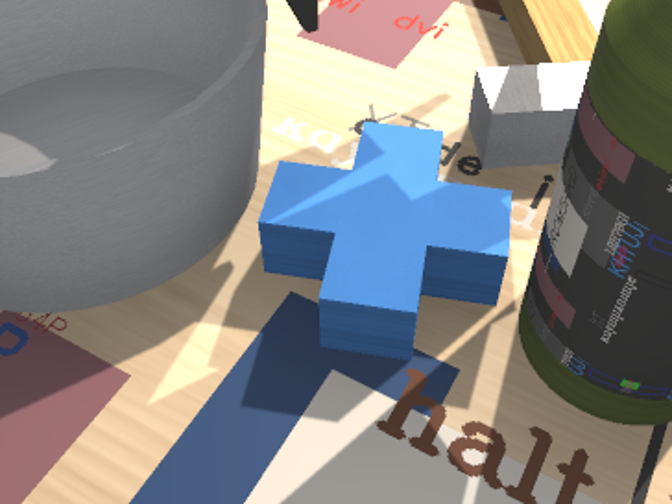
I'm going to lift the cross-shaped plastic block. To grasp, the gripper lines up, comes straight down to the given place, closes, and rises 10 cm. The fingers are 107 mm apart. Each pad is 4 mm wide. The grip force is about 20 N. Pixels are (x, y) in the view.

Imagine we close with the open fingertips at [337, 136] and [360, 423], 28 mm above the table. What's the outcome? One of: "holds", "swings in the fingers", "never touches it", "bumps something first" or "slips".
never touches it
